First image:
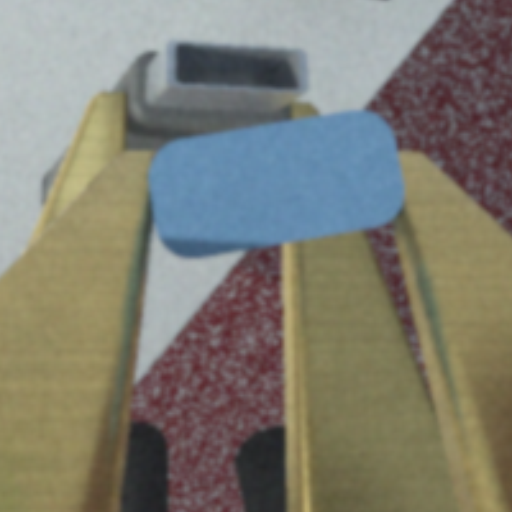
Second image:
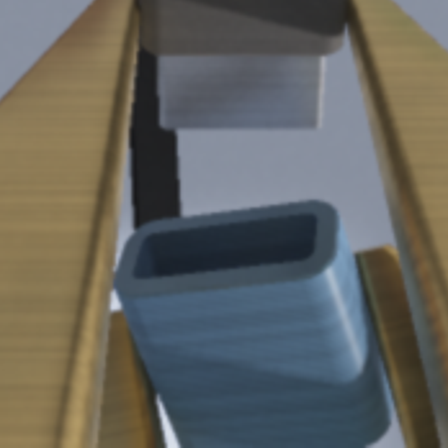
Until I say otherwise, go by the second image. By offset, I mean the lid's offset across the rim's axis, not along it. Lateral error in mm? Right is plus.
-1.5 mm

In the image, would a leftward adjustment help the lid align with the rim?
No

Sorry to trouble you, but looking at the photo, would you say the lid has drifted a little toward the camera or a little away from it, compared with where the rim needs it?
toward

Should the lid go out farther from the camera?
Yes

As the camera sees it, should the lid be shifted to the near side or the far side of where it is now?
the far side

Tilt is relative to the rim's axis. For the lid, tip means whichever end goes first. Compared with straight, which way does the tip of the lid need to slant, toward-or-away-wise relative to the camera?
Toward the camera

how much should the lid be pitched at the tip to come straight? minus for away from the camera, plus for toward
+5°

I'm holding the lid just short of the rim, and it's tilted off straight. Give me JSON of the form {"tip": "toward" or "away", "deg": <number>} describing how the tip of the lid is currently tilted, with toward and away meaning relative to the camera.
{"tip": "away", "deg": 5}

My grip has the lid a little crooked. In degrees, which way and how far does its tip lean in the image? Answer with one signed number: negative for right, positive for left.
17°
